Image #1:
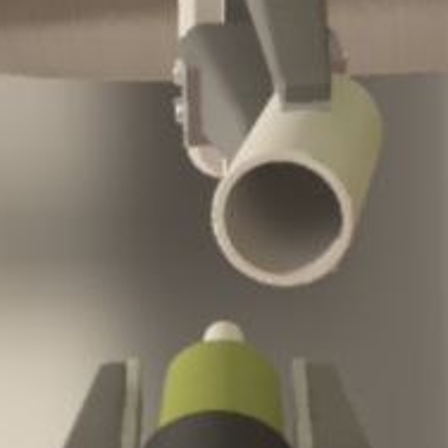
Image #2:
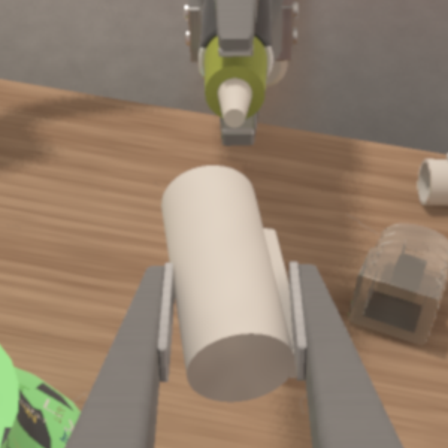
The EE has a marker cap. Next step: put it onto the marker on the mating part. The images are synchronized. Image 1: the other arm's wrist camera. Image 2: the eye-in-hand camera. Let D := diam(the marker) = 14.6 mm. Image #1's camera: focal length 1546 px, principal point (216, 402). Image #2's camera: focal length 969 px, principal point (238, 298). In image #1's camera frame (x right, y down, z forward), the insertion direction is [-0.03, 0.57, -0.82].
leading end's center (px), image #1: (282, 219)
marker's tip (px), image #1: (224, 337)
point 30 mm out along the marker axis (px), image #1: (229, 219)
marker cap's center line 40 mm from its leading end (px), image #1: (320, 135)
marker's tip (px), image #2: (234, 118)
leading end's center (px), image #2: (208, 201)
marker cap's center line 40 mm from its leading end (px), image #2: (239, 358)
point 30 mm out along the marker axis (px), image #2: (232, 197)
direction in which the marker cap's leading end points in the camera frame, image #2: [-0.15, -0.73, 0.66]
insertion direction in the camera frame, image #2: [0.01, -0.63, 0.77]
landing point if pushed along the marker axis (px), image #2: (211, 147)
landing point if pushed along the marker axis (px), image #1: (283, 301)
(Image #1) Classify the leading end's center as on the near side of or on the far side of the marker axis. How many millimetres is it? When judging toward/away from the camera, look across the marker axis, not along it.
near side, 5 mm
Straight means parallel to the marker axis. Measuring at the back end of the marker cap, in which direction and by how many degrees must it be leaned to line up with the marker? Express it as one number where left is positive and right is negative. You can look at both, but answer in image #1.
+8.8°
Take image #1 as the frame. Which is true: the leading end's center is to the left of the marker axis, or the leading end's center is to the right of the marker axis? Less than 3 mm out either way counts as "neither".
right
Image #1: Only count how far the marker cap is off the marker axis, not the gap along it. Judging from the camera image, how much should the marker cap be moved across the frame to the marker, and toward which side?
7 mm toward the left
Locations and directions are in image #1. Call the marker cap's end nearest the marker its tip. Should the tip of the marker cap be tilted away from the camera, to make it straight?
Yes
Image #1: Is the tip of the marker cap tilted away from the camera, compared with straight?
No
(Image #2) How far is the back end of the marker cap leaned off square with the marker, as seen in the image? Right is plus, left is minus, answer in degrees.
9.6°
